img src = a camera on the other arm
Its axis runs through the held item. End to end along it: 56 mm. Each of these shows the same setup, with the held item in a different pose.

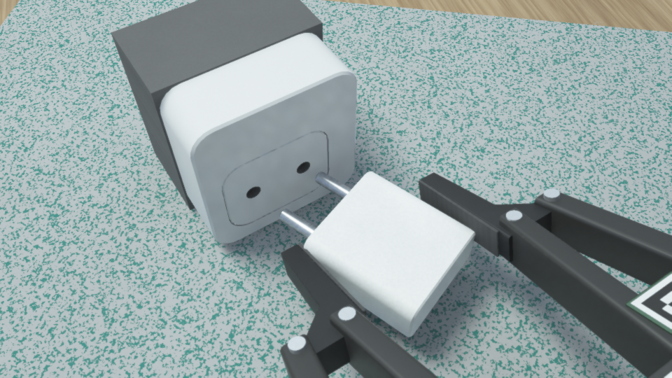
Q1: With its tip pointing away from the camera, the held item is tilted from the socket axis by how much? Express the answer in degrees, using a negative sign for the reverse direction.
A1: -7.2

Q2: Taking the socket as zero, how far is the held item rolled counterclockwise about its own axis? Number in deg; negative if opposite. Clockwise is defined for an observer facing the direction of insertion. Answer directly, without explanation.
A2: 1.5

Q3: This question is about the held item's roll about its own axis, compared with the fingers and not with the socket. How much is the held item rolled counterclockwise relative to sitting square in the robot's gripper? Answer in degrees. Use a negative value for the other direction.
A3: 2.6

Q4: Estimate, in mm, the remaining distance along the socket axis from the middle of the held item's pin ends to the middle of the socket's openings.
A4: 6 mm

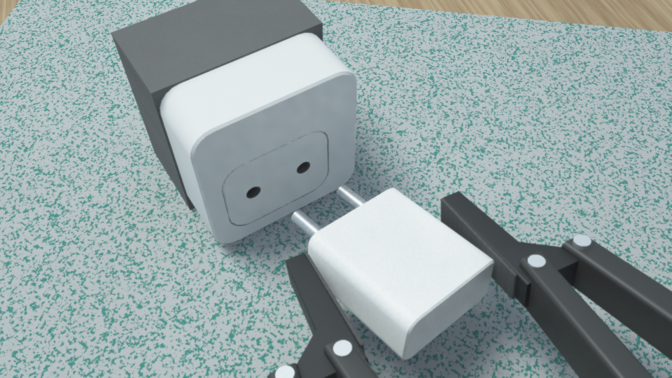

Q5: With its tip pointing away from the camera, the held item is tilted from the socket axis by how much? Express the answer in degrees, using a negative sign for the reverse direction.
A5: 3.0

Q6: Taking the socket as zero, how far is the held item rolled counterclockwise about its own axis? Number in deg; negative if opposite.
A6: -9.3

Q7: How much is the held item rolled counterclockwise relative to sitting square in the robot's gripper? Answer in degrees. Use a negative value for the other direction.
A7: -7.5

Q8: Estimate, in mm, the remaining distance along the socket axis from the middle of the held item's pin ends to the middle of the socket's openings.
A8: 15 mm

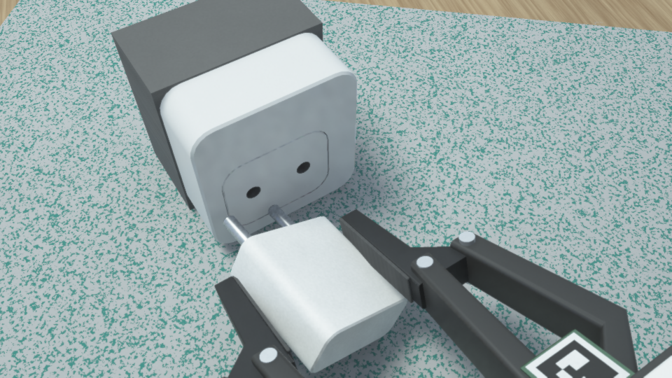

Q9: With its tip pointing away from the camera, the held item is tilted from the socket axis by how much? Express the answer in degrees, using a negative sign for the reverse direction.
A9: -2.2

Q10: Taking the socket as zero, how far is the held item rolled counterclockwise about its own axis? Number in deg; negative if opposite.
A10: -28.8

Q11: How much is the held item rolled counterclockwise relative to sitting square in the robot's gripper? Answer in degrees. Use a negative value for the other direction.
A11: -28.8

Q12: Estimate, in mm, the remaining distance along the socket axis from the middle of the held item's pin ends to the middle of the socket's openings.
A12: 2 mm

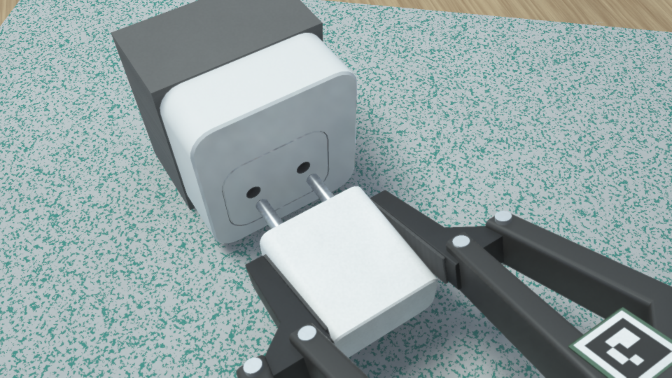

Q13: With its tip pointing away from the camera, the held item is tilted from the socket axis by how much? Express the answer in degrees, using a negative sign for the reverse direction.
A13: 0.0

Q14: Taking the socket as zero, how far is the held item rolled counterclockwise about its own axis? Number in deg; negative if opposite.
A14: 0.0

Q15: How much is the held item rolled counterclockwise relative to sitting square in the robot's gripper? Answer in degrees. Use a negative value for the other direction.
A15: 0.0

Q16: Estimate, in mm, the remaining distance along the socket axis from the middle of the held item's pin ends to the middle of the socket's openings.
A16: 5 mm

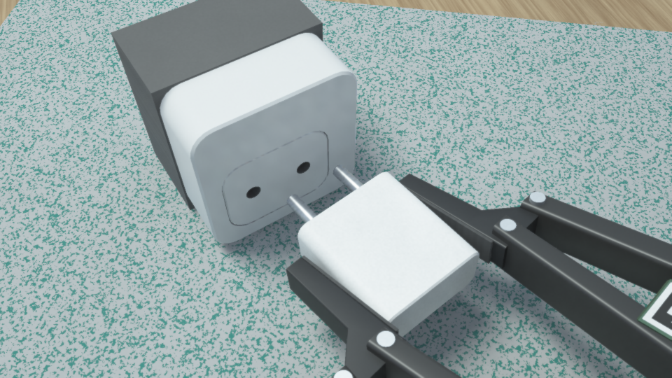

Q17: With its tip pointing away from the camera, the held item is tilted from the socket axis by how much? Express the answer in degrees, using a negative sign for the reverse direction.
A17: 0.2

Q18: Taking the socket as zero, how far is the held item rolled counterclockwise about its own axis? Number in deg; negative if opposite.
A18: 1.5

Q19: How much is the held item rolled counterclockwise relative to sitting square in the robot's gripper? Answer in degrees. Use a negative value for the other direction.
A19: 4.3

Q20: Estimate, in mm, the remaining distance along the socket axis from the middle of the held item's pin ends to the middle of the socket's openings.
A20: 8 mm

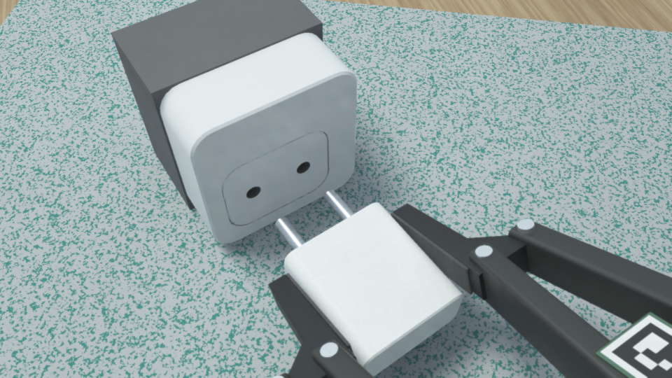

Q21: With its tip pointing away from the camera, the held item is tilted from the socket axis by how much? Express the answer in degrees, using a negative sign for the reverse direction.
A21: -2.4

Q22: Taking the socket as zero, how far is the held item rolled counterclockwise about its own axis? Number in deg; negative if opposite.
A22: -0.8

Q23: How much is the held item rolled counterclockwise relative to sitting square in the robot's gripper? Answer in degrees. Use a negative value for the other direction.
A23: -3.2

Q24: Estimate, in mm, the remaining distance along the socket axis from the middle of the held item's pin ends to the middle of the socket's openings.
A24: 12 mm

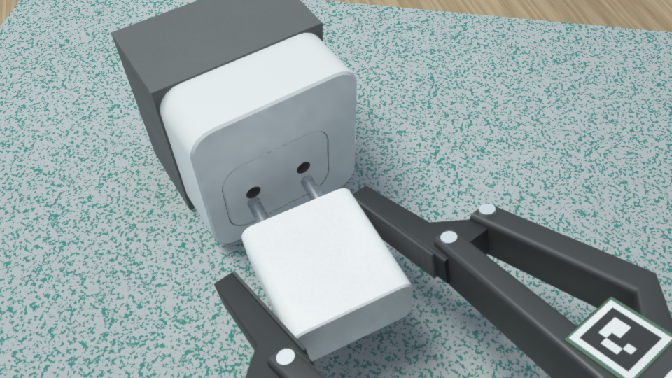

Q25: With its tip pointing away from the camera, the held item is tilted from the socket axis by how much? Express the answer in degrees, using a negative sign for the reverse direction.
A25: 6.8

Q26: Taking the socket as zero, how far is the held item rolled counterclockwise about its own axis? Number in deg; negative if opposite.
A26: 2.4

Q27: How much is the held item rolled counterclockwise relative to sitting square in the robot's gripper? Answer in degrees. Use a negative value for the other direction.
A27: 1.5

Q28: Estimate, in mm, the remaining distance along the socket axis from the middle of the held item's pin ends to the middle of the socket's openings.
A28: 3 mm

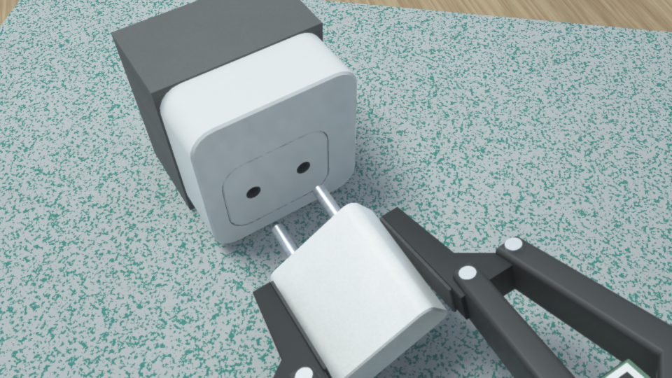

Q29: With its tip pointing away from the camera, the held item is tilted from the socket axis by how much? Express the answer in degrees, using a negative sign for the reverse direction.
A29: -1.0

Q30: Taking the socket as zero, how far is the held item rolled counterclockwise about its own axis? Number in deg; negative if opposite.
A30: 34.7

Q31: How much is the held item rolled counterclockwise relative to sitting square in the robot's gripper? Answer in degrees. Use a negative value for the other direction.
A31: 26.9

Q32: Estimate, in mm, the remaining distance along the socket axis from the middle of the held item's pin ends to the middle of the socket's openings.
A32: 12 mm
